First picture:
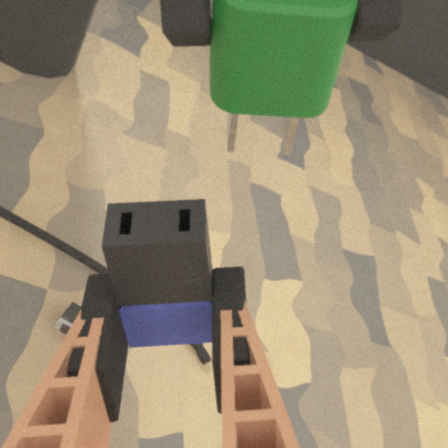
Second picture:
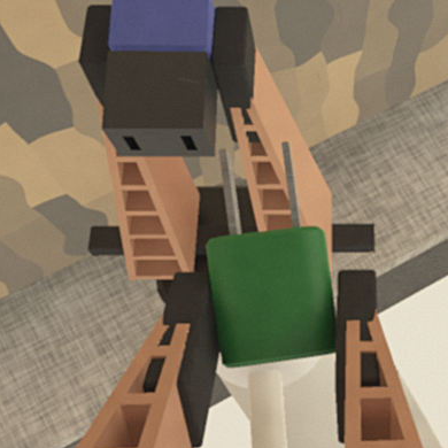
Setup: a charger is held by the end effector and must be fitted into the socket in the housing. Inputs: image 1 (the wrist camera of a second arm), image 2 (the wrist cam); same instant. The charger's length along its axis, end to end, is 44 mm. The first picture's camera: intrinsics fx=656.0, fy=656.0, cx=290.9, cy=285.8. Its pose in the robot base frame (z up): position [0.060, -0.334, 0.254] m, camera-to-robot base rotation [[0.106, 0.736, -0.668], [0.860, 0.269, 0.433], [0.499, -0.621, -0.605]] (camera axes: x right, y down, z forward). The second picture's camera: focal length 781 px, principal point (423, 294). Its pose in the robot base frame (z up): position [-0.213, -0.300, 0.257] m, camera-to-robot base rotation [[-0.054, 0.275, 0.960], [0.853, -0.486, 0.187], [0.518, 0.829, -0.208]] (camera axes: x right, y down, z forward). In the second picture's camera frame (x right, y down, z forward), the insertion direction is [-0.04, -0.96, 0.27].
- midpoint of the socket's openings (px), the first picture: (155, 221)
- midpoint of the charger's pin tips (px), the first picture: (258, 143)
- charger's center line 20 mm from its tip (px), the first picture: (269, 78)
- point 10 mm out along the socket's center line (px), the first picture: (148, 185)
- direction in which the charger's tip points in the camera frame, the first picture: [-0.16, 0.46, 0.87]
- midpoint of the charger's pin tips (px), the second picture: (255, 147)
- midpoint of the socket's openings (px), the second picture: (160, 143)
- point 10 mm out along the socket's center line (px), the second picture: (158, 183)
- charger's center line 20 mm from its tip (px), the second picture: (268, 242)
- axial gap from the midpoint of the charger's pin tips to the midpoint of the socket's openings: 9 mm
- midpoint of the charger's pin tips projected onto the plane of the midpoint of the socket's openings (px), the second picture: (256, 110)
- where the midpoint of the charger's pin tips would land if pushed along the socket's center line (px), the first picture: (258, 174)
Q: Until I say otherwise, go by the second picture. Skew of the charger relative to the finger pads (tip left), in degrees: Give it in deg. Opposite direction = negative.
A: 6.7
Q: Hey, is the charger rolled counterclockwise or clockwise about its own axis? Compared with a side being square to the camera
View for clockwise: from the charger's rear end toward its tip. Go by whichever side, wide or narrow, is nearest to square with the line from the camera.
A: counterclockwise
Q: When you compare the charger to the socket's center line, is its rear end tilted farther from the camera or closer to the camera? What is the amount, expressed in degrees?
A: 13.2° farther
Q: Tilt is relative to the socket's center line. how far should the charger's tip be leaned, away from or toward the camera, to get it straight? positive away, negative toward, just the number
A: +13.2°
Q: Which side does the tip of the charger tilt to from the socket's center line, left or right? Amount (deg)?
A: 9.7° left
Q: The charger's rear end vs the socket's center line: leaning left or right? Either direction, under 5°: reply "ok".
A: right
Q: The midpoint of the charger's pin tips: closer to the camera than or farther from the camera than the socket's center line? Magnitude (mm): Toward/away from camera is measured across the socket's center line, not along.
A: 20 mm closer
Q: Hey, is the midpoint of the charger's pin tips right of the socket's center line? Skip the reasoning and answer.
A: yes
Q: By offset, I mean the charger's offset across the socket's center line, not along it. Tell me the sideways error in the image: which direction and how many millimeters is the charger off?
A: Right, 20 mm
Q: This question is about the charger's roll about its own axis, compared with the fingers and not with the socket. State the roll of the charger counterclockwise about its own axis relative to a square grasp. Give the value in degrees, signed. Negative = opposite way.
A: -0.9
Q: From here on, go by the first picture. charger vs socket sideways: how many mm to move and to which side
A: 24 mm, left
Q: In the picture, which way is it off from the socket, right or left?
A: right
